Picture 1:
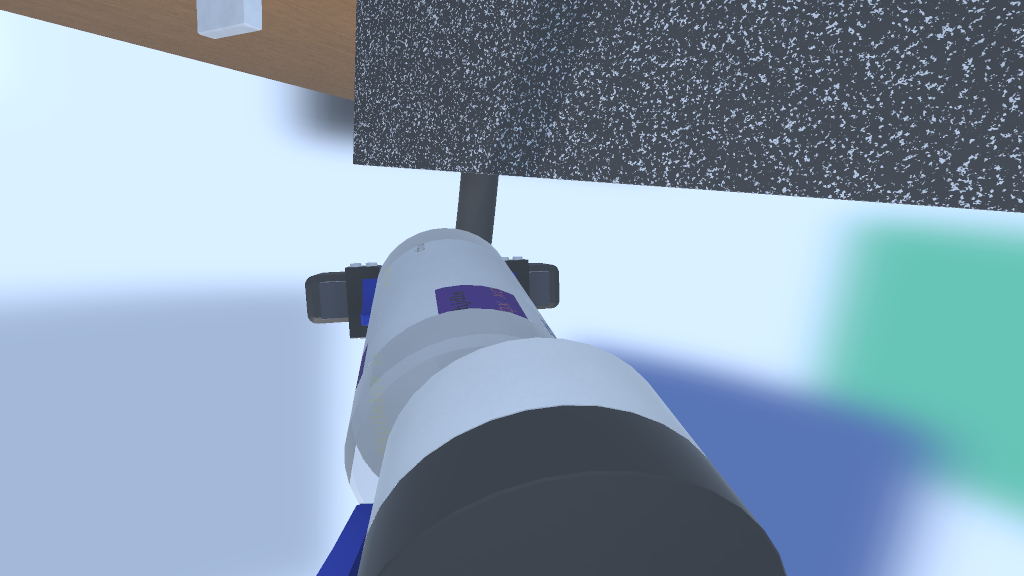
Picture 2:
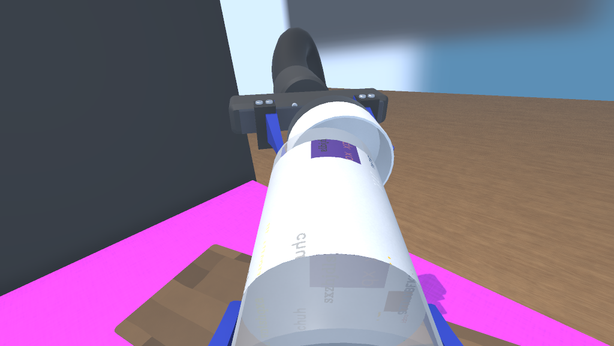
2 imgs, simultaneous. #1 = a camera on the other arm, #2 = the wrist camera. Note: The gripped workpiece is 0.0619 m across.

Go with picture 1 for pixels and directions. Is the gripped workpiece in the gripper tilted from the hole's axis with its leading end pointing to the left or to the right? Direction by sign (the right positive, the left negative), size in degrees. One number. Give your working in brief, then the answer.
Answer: Leading end at (479, 455)
50 mm back along its center line: (458, 356)
If it were straight, that would be at (472, 359)
The difference has a component of 12.6 px to the left
At about 2.96 px/mm, that's 12.6 / 2.96 = 4.3 mm
Its rear end leans asin(4.3 / 50) = 5° that way, so its leading end points to the right
So: +5

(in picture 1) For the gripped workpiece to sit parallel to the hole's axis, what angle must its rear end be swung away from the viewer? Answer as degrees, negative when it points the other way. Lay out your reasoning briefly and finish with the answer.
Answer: Leading end at (479, 455)
50 mm back along its center line: (458, 356)
If it were straight, that would be at (472, 359)
The difference has a component of 5.7 px toward the viewer
At about 2.66 px/mm, that's 5.7 / 2.66 = 2.1 mm
Its rear end leans asin(2.1 / 50) = 2° that way, so its leading end points away from the viewer
So: +2

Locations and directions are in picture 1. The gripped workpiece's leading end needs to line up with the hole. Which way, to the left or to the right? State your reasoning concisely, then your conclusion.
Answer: Leading end at (479, 455), hole at (531, 469)
Gap along the axis ≈ 4.8 mm
Pushed straight in, it lands at (480, 468)
Its miss has a component of 49.9 px to the left
Scale that way ≈ 4.34 px/mm
Offset = 49.9 / 4.34 = 11.5 mm
So: right

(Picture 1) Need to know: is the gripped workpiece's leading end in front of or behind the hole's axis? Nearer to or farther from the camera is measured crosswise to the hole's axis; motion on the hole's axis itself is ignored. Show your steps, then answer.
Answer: Picture 1: leading end at (479, 455), hole at (531, 469)
Picture 2: leading end at (323, 173), hole at (341, 166)
Let g be the gap along the axis, d the offset away from picture 1's camera, and s the offset to the right in picture 1
s ≈ -11.5 mm
In picture 1 it looks 5.9 mm out along the axis: 0.65 g - 0.76 d - 0.06 s = 5.9
In picture 2 it looks -11.4 mm across the axis (right is positive): 0.47 d + 0.88 s = -11.4
Solving: g = 4.8 mm, d = -2.7 mm
So: in front
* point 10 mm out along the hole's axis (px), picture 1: (525, 442)
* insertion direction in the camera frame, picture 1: [0.12, 0.31, -0.94]
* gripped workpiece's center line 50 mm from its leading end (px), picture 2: (327, 231)
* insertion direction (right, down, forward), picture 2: [-0.07, -0.51, 0.86]
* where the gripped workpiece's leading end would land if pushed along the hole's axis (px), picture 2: (322, 169)
